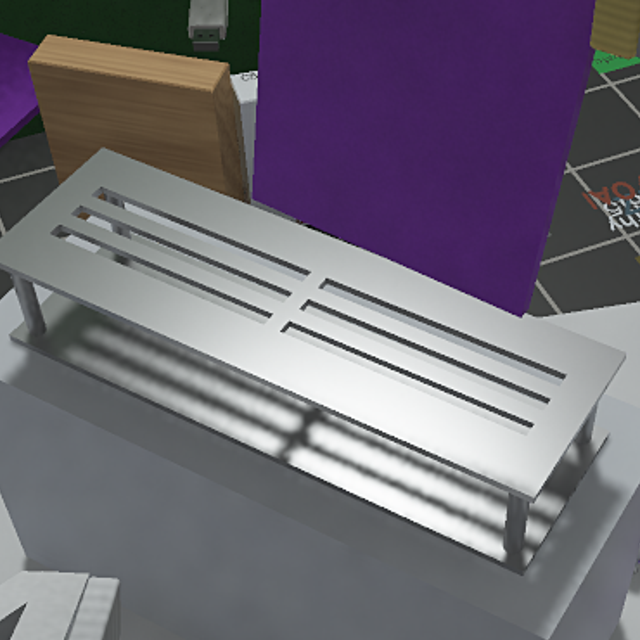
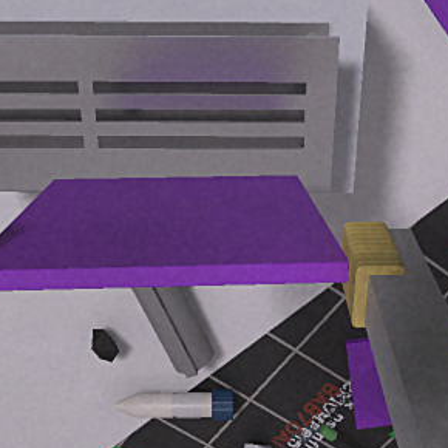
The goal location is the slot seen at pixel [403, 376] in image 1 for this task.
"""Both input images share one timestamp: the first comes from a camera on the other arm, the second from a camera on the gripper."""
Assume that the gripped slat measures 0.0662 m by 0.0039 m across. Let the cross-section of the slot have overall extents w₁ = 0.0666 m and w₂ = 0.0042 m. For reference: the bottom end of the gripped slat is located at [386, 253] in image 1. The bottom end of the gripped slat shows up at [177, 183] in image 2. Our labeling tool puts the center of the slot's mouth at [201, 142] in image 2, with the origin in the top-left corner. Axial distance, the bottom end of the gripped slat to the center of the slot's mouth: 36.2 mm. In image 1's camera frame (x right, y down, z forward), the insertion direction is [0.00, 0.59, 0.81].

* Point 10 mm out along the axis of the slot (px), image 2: [199, 152]
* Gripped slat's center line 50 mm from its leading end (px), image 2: [166, 238]
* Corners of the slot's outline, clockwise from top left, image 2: [97, 135], [304, 136], [303, 149], [98, 148]
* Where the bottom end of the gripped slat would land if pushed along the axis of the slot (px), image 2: [187, 142]
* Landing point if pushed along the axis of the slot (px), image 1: [386, 369]
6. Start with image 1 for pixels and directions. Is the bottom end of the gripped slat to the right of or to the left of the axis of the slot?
Left
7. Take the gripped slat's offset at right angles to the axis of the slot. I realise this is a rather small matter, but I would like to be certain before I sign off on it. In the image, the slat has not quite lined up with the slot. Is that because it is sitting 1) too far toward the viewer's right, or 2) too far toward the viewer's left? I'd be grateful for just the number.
2
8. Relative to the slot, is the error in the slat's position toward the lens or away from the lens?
Away from the lens
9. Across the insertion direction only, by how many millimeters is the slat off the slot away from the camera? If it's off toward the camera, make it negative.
+2 mm
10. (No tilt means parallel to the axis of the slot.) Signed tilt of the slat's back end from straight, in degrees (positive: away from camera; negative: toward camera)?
+6°
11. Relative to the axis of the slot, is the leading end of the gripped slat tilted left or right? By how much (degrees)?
Left, 7 degrees
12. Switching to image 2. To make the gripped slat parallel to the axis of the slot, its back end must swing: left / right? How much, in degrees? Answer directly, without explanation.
Left, 1 degree
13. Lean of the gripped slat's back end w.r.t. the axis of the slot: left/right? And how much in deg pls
Right, 1 degree
